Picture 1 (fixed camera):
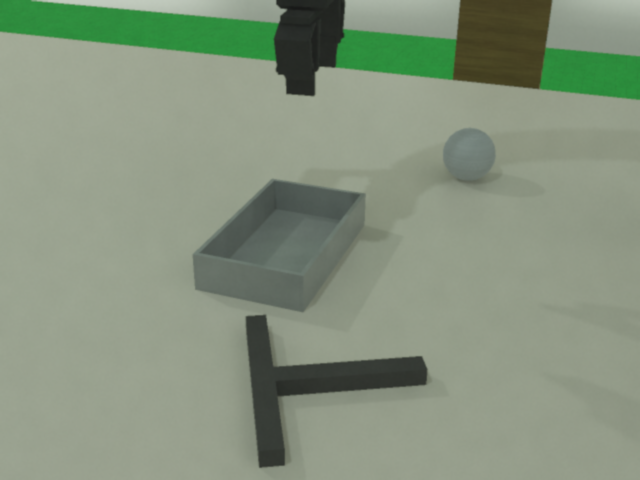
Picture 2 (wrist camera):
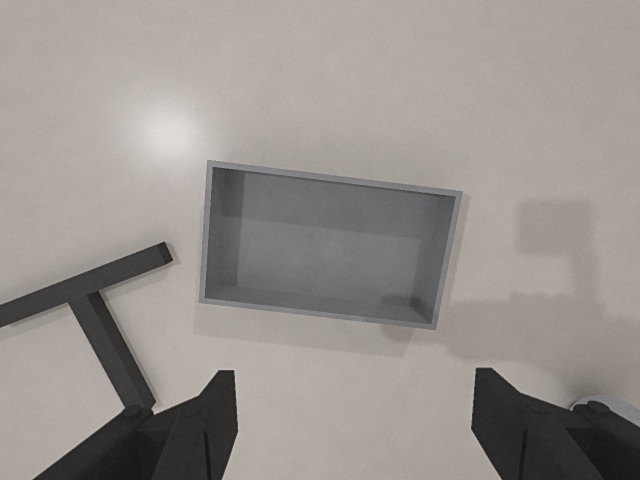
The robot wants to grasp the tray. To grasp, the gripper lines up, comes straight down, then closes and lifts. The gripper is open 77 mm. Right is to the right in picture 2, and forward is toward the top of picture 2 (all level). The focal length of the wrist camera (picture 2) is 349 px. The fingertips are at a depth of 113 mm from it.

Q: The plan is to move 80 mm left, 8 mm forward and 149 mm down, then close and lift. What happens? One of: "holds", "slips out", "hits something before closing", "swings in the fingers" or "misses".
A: holds

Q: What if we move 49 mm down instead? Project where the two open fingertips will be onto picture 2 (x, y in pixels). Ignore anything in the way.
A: [261, 333] and [427, 331]

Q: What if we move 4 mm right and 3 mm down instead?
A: [249, 395] and [480, 393]

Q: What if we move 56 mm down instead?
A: [264, 327] and [423, 325]

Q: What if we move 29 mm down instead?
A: [254, 355] and [443, 353]
